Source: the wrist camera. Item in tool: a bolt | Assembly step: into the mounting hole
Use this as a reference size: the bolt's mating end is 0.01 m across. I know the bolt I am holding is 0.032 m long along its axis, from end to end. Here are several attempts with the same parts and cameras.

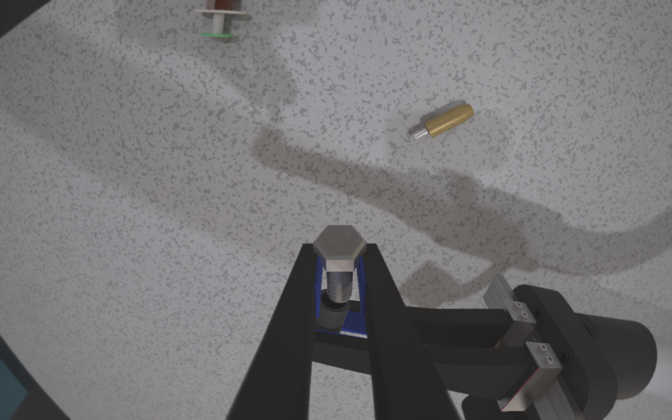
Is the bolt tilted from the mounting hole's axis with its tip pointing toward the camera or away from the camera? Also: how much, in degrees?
away, 19 deg
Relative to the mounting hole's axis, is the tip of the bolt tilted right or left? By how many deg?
right, 10 deg
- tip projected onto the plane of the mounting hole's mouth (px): x=337, y=300
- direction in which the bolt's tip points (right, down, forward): [0.00, 0.72, 0.69]

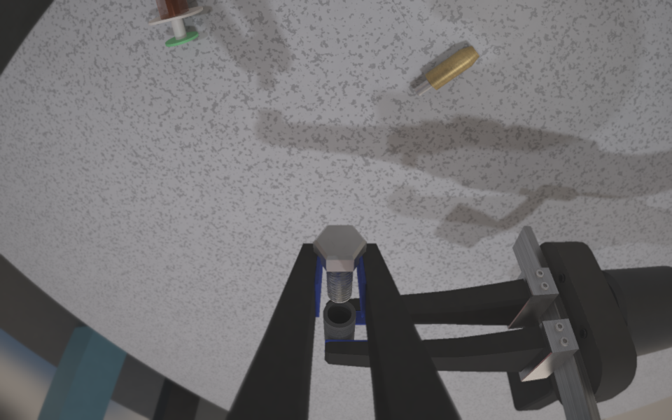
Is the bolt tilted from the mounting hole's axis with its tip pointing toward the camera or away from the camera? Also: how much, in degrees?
0 deg
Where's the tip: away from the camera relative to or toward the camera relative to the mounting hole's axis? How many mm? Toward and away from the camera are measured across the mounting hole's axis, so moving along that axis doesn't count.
0 mm
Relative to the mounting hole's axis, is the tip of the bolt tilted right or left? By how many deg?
0 deg
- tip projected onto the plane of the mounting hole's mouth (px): x=339, y=313
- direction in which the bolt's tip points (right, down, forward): [0.00, 0.72, 0.69]

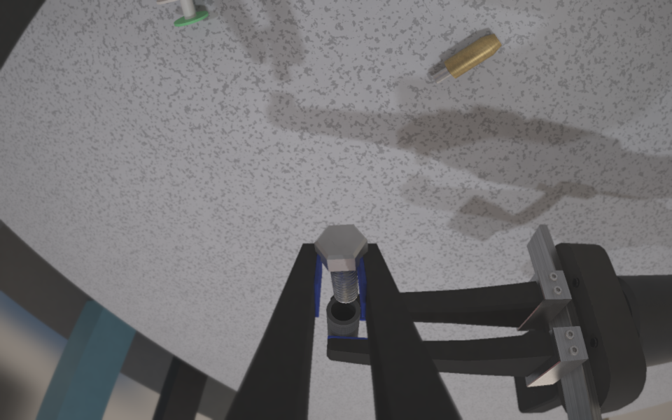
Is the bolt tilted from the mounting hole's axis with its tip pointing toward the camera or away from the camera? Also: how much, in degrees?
toward, 4 deg
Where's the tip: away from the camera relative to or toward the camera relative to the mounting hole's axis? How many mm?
away, 2 mm
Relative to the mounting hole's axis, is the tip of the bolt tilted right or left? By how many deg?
right, 4 deg
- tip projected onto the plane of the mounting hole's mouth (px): x=345, y=305
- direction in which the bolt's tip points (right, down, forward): [0.08, 0.73, 0.68]

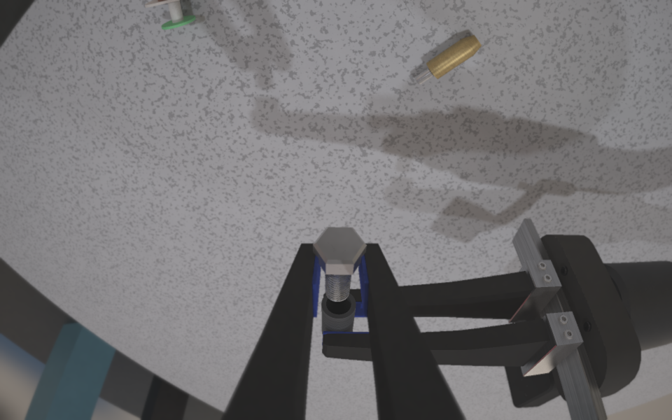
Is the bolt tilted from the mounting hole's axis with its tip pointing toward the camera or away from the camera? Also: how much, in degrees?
away, 4 deg
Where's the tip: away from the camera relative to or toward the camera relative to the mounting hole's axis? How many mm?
away, 1 mm
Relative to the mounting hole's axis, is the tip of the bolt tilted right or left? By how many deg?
0 deg
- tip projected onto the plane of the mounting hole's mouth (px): x=336, y=300
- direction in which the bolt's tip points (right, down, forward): [-0.02, 0.68, 0.74]
